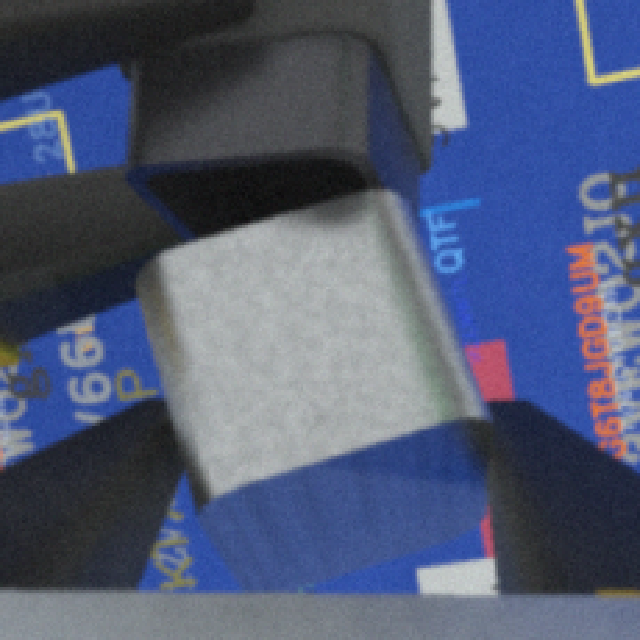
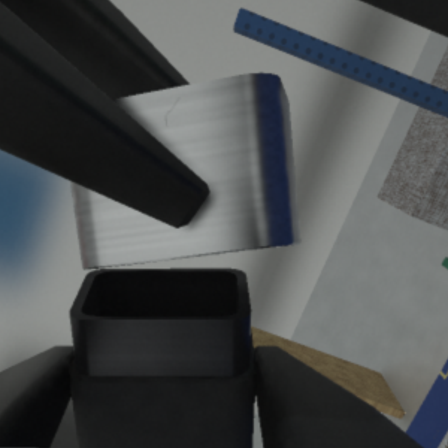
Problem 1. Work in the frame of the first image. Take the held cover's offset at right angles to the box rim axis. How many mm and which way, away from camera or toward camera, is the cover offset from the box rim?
7 mm away from the camera.

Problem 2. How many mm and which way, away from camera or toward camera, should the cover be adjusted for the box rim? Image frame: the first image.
7 mm toward the camera.

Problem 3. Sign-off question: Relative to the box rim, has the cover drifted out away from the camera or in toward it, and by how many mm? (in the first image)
Out away from the camera, 7 mm

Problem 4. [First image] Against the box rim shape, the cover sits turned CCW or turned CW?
CW

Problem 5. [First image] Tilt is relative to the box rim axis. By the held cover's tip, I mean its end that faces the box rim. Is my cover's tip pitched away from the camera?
Yes.

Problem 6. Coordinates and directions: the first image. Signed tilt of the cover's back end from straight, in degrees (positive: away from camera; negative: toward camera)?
-13°

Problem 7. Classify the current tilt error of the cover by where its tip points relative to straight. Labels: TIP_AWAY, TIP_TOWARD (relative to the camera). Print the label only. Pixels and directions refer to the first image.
TIP_AWAY

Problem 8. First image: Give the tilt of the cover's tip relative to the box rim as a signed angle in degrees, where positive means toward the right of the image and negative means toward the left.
-17°

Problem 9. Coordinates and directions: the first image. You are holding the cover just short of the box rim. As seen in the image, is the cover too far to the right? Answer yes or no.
Yes

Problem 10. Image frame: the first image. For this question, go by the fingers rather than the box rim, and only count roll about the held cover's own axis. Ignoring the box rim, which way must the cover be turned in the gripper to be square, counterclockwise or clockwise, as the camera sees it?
It must be turned clockwise in the gripper.
